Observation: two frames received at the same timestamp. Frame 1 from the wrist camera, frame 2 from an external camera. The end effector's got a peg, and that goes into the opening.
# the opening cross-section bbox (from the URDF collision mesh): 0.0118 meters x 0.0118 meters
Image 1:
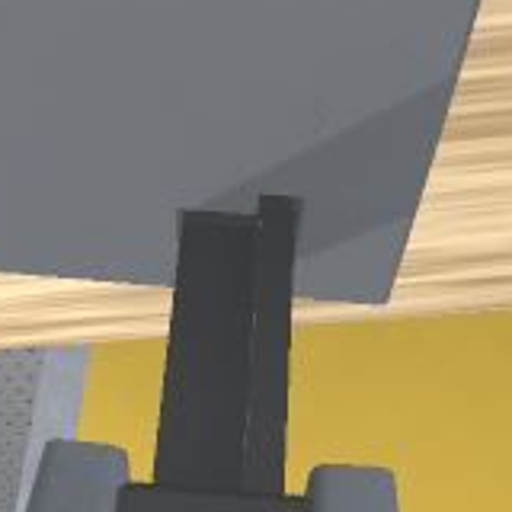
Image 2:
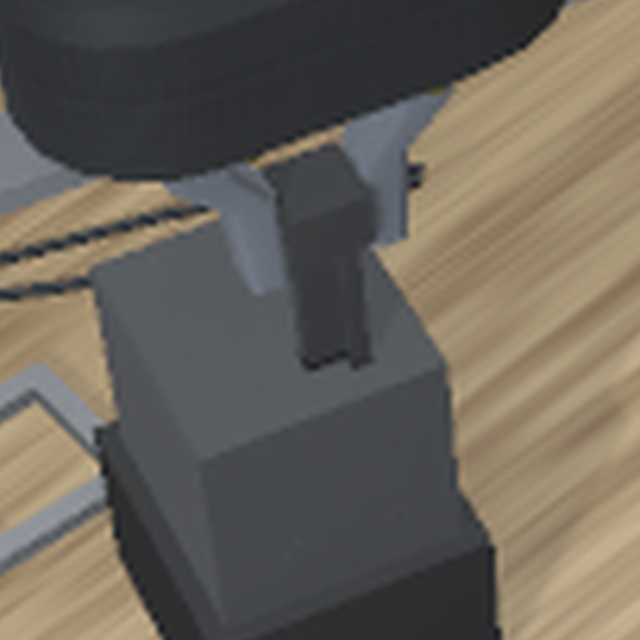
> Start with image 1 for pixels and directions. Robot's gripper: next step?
It's lined up and straight, so slide it straight in.

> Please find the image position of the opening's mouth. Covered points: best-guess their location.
(237,231)

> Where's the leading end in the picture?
(236,239)

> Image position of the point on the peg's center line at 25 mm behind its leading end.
(218,464)

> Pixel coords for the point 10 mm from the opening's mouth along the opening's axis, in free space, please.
(230,312)

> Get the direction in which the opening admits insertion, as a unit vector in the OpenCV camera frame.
[0.07, -0.83, 0.55]

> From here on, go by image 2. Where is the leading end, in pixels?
(330,346)

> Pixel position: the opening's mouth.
(332,351)

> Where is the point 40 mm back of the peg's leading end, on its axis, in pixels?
(313,194)

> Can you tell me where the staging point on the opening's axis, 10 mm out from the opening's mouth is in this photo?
(327,314)

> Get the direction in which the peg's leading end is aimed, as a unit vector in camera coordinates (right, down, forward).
[0.07, 0.68, 0.73]

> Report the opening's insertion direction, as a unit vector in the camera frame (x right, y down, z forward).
[0.08, 0.67, 0.74]

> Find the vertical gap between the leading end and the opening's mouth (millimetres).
1.1 mm

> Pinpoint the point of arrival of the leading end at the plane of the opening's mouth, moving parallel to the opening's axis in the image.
(331,350)

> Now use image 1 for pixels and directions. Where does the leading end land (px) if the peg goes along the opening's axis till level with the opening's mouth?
(236,230)
